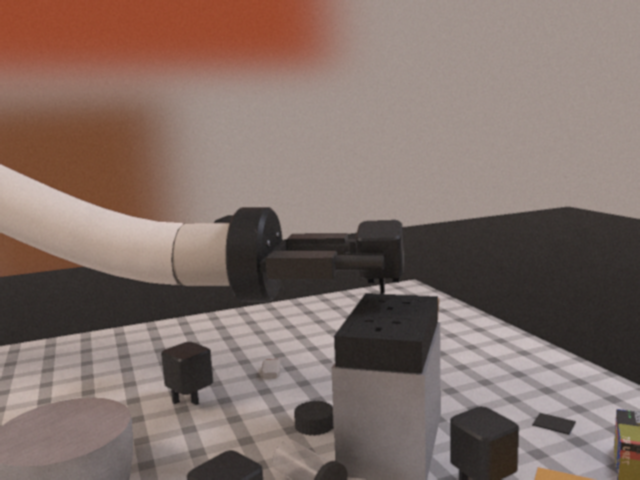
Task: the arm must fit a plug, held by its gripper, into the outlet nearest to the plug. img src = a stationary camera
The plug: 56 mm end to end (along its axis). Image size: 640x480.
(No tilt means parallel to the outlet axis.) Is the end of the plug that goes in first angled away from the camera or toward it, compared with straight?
away
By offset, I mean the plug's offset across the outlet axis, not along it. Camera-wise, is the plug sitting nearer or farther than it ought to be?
farther
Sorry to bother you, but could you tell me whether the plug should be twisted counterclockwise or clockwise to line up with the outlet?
Clockwise
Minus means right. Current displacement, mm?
7.0 mm
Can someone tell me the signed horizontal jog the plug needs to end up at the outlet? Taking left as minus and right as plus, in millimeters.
+7.0 mm
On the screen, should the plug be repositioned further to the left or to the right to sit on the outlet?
It should be repositioned further to the right.
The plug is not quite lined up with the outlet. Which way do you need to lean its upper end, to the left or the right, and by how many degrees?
To the right, 2.3°
